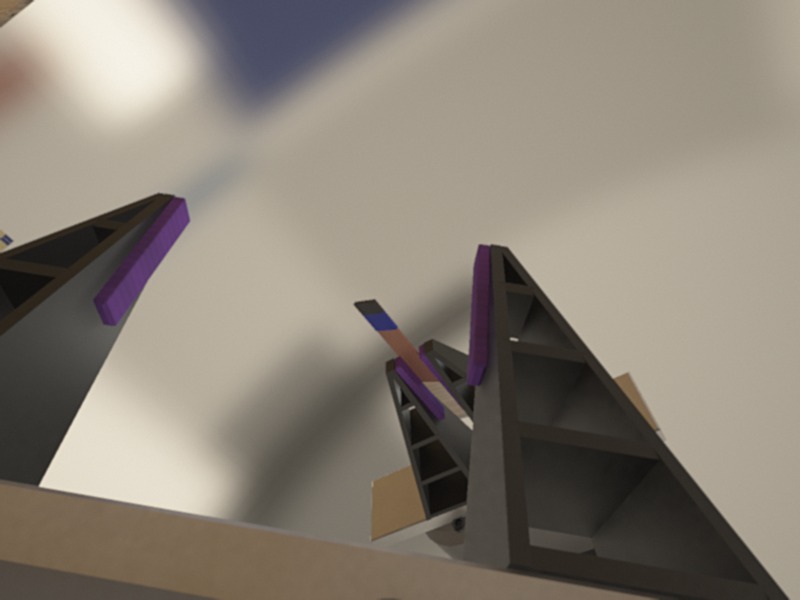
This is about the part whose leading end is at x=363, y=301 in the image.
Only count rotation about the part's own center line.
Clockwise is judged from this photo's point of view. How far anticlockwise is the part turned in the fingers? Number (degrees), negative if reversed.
-30.8
